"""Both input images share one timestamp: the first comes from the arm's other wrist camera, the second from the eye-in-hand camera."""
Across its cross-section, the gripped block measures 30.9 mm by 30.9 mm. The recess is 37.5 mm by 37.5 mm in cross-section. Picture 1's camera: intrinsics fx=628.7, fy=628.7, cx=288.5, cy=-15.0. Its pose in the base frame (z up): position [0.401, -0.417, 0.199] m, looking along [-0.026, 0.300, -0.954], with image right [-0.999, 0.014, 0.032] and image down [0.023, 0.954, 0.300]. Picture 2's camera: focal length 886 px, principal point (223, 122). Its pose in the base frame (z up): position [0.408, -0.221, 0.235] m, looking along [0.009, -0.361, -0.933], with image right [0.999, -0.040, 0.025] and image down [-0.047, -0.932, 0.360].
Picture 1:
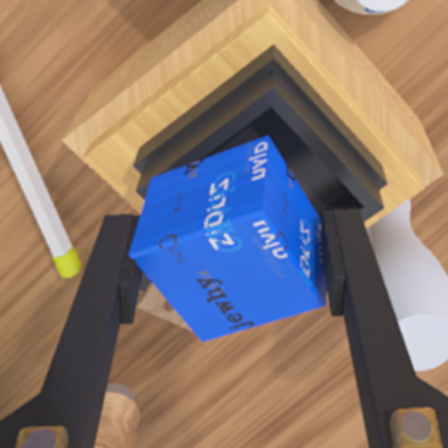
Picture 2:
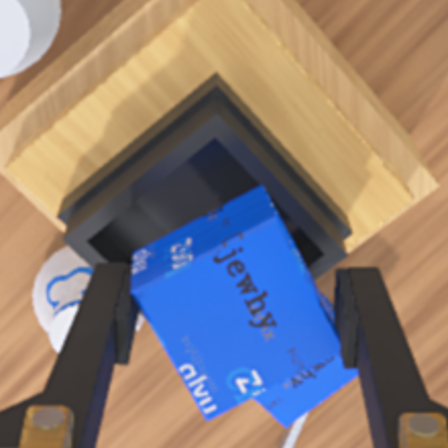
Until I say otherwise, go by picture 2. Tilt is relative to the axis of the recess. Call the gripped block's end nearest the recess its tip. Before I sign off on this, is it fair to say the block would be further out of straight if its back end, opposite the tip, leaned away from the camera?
No

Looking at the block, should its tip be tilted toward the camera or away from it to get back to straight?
toward

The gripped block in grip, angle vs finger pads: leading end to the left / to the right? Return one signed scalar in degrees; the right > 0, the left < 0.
-5

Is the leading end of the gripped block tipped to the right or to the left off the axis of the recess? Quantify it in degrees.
Left, 3 degrees

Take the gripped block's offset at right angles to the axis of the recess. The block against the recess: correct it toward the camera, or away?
toward the camera

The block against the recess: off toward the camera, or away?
away

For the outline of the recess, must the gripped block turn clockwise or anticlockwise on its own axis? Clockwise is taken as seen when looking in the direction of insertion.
Anticlockwise

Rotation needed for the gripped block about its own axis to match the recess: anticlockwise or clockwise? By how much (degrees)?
Anticlockwise, 13 degrees

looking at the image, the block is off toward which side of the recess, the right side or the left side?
the right side

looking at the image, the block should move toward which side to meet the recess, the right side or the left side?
the left side

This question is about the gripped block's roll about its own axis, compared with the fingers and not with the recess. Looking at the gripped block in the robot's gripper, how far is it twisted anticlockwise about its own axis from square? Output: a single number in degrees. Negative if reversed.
28
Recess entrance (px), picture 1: (261, 199)
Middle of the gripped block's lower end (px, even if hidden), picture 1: (239, 199)
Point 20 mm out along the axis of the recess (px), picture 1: (260, 256)
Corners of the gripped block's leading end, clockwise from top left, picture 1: (156, 177), (266, 136), (319, 221), (215, 255)
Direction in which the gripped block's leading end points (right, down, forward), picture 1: [0.02, -0.45, 0.89]
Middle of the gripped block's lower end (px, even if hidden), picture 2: (231, 277)
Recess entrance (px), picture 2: (206, 248)
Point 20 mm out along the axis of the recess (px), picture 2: (207, 297)
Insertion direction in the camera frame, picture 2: [-0.02, -0.36, 0.93]
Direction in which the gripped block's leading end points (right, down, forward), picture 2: [-0.07, -0.20, 0.98]
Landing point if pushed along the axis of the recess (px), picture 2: (230, 264)
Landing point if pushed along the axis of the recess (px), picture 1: (240, 185)
